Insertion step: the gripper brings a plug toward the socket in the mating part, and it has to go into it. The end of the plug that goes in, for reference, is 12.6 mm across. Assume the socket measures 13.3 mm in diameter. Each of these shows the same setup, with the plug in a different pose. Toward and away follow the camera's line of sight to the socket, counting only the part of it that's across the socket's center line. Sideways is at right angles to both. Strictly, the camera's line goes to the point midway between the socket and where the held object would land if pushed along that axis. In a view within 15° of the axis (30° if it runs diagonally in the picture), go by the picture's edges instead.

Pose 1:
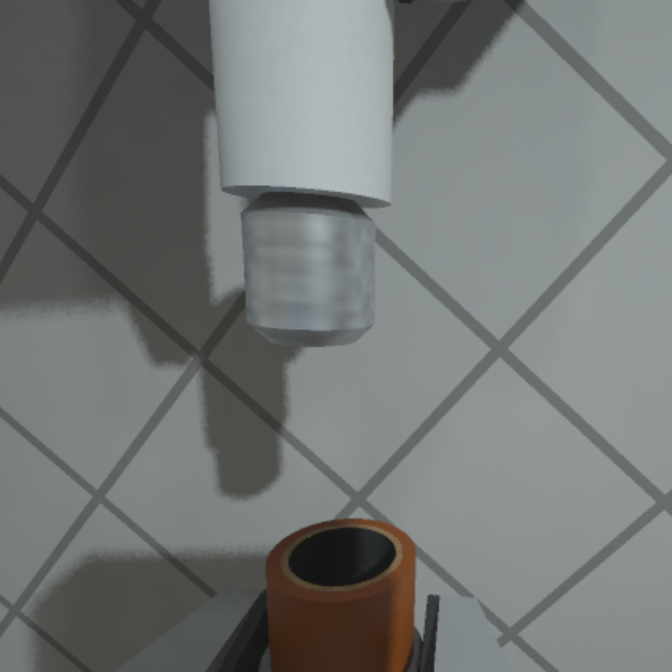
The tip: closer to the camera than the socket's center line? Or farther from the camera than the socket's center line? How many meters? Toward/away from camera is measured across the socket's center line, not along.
closer, 0.0037 m
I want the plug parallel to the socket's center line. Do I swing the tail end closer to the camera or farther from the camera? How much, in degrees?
0.0°

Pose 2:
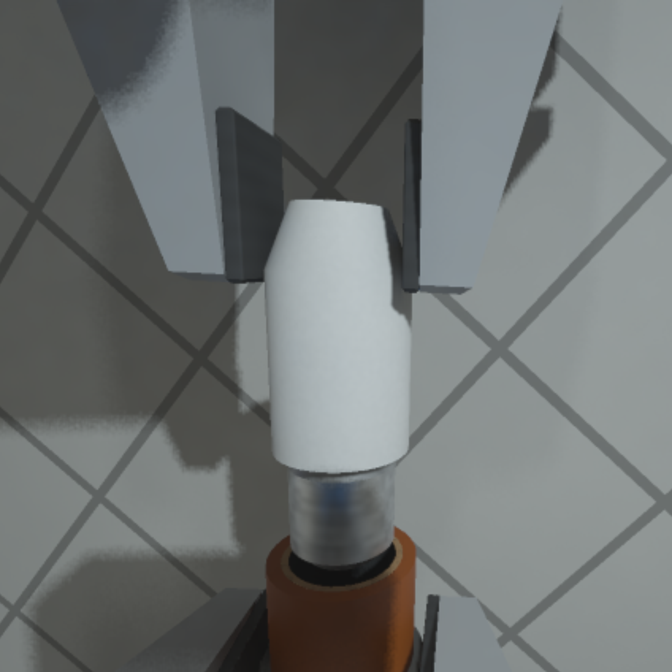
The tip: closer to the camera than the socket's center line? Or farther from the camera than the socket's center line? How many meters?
0.0000 m
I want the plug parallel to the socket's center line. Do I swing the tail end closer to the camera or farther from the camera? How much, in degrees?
0.0°

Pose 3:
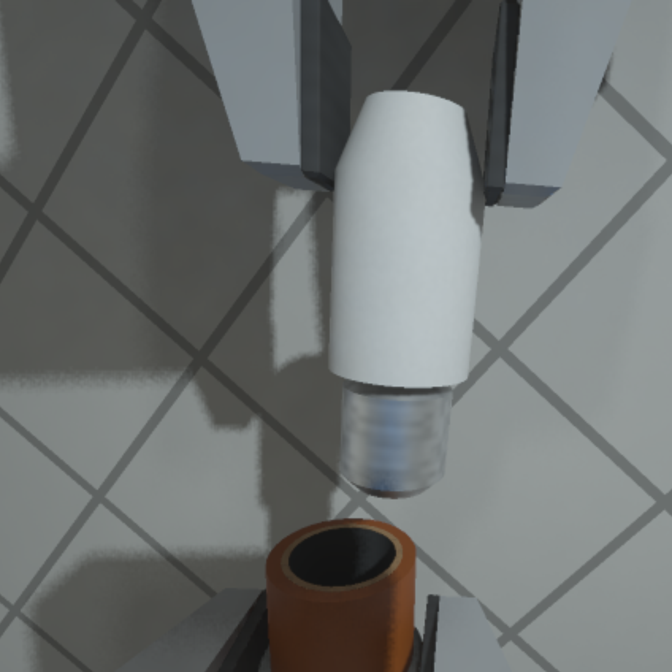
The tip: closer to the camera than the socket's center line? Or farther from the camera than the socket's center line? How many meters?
closer, 0.0017 m

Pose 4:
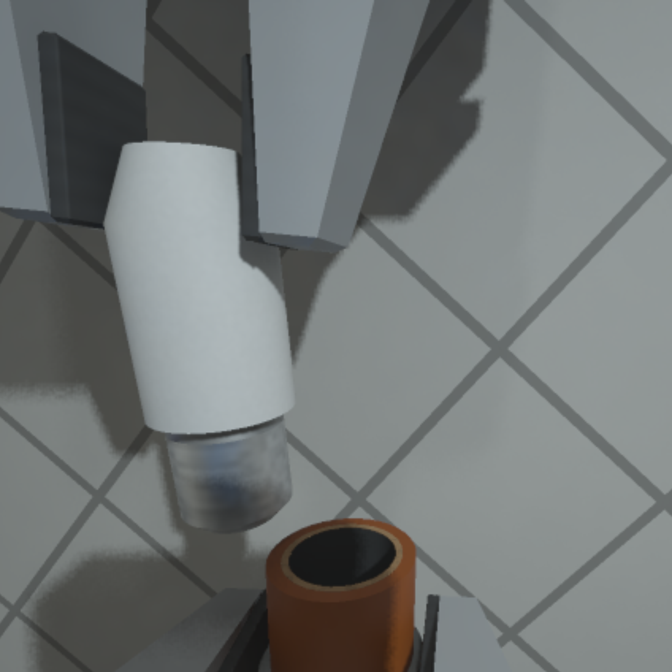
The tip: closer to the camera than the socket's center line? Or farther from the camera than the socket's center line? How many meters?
farther, 0.0044 m
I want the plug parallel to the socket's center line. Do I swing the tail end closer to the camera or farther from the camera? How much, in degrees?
farther, 1.9°
